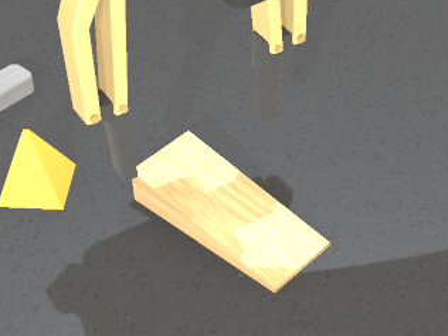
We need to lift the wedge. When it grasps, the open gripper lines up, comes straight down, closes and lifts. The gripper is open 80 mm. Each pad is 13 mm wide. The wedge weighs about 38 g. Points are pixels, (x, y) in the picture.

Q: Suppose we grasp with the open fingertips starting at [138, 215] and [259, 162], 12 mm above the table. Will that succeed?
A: Yes
